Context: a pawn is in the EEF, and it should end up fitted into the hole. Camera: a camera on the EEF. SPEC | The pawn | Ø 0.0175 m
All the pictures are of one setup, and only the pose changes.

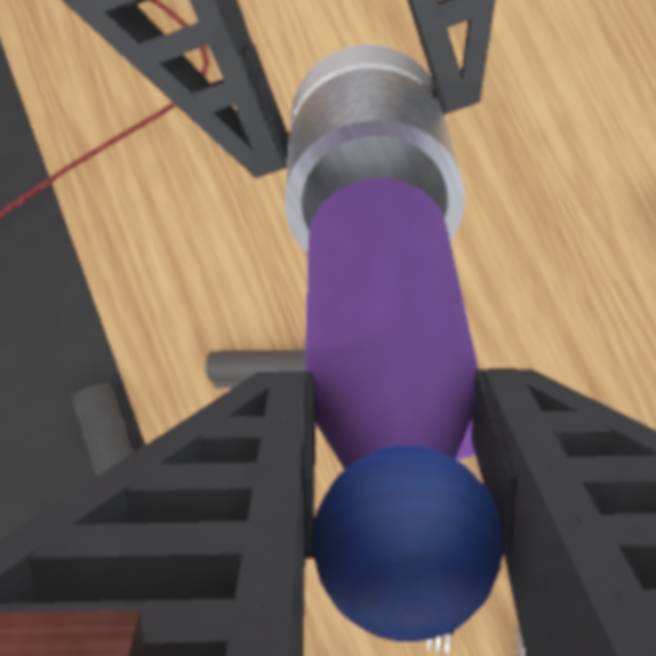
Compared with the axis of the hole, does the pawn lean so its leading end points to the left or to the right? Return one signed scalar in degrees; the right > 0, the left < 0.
0
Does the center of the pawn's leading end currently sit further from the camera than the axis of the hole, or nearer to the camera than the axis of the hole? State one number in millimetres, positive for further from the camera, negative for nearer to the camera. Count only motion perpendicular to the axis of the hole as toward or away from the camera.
0
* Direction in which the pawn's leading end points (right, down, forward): [-0.03, -0.58, 0.82]

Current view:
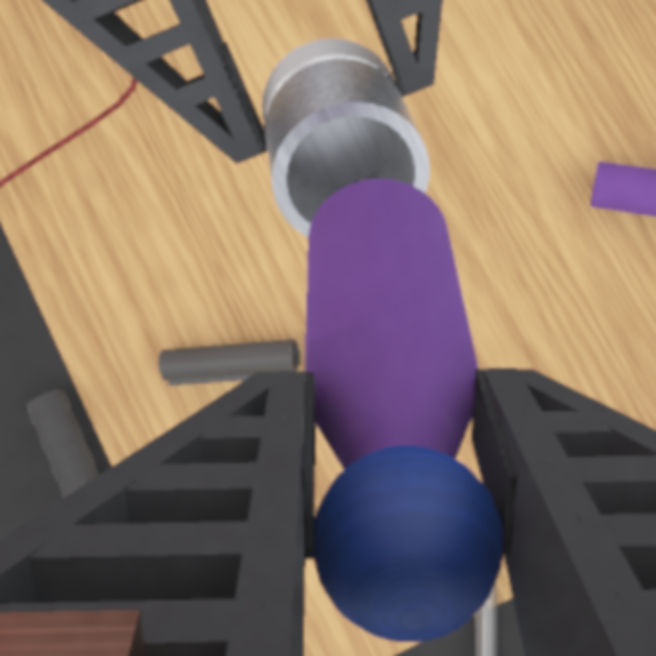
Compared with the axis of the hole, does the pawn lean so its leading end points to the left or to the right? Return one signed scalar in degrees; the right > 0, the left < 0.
6
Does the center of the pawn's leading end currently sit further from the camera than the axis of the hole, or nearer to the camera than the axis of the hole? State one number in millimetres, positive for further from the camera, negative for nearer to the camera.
-4
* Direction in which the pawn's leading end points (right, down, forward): [-0.03, -0.58, 0.82]

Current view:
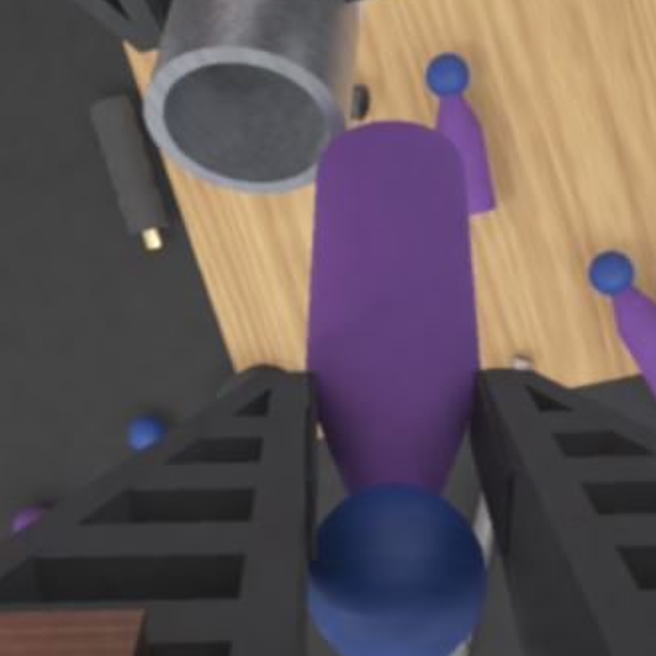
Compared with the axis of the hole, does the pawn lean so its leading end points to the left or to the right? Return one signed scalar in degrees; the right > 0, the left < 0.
-4
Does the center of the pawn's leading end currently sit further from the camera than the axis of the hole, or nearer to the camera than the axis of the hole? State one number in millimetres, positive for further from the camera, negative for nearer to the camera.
1
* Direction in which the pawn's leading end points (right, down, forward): [0.01, -0.80, 0.60]

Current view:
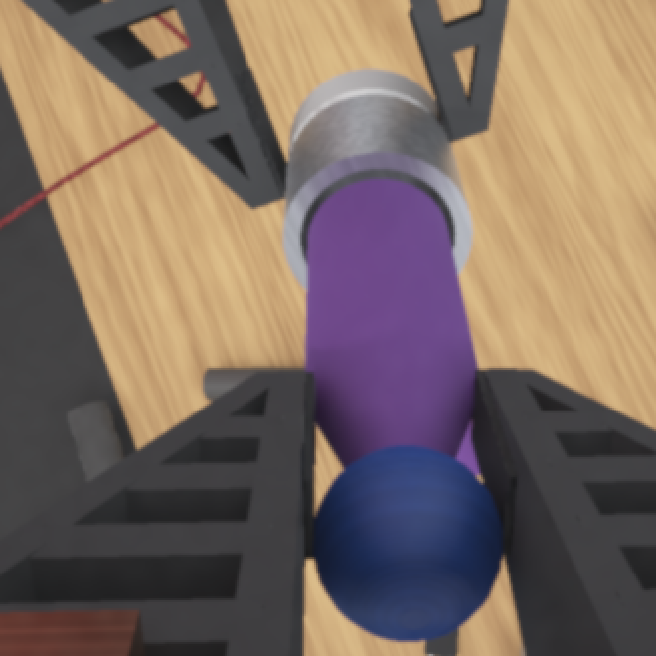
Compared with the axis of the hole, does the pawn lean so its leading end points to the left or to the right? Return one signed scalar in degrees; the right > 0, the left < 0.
0
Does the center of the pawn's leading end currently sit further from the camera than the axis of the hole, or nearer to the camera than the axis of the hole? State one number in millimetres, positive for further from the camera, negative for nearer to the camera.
0
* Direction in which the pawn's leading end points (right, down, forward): [-0.03, -0.58, 0.82]

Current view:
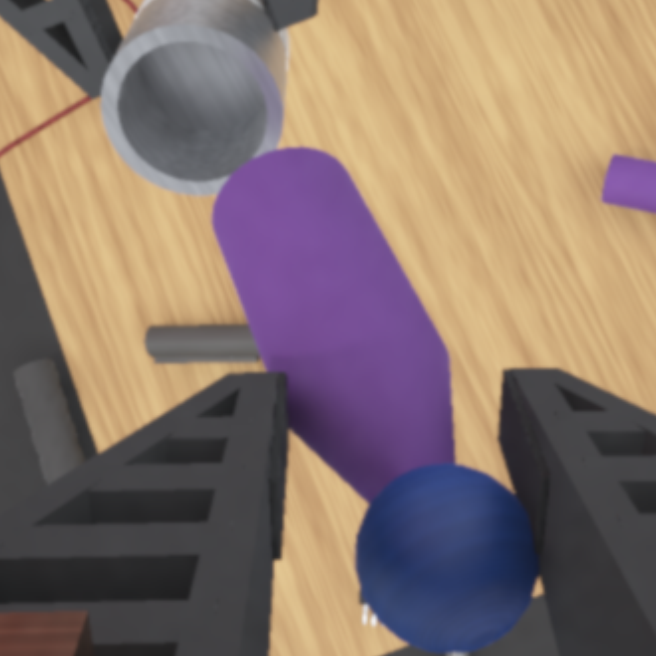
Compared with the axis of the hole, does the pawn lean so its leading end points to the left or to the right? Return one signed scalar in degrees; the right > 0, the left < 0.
-20
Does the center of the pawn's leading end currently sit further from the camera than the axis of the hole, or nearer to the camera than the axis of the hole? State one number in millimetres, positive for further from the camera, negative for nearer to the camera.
2
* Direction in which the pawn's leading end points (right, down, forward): [-0.34, -0.69, 0.64]

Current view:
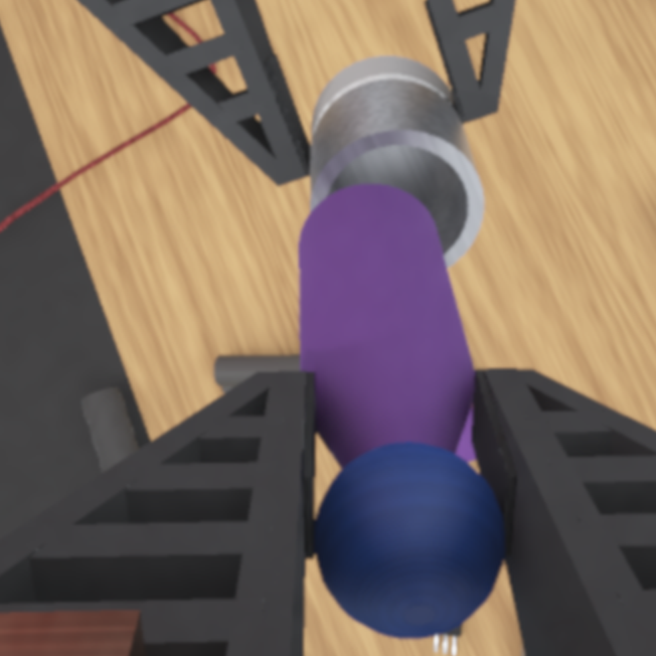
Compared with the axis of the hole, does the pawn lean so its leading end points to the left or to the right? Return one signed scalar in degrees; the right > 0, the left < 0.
-2
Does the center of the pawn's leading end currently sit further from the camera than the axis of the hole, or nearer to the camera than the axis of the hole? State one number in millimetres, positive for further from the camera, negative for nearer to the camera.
-2
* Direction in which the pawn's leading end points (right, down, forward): [-0.06, -0.56, 0.83]

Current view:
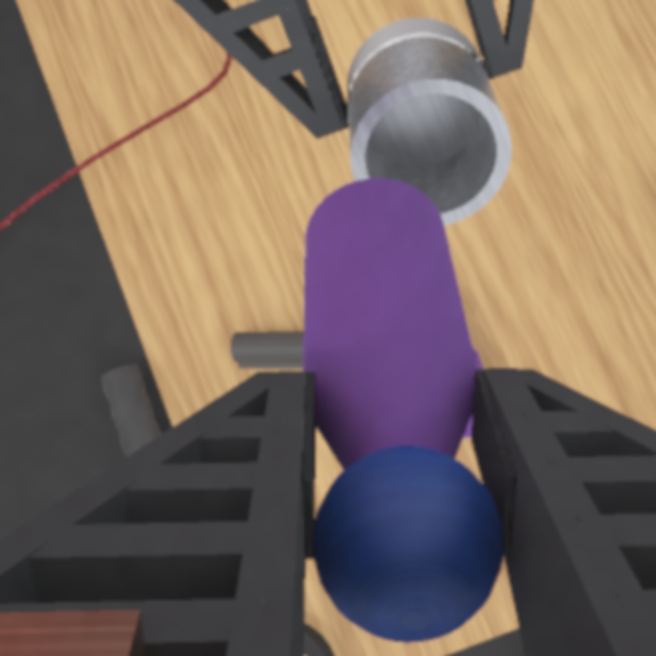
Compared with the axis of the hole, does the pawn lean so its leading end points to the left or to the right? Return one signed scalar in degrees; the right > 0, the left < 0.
0
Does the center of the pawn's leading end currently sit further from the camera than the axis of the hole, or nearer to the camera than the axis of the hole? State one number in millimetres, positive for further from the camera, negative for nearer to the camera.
-2
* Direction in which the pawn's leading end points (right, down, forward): [-0.04, -0.58, 0.82]

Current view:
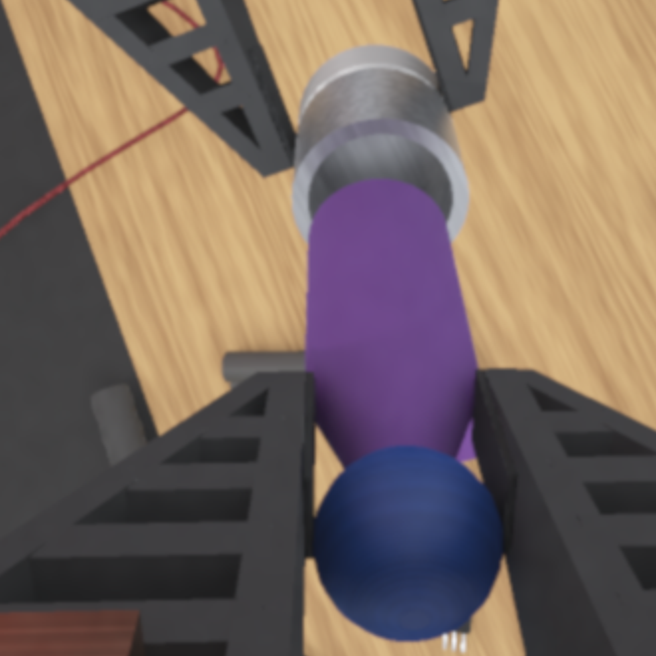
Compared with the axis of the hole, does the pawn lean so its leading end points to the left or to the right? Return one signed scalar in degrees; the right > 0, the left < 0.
-1
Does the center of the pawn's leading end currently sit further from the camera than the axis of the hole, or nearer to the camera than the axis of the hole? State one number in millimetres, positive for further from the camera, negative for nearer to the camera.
0
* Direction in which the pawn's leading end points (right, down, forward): [-0.03, -0.58, 0.82]
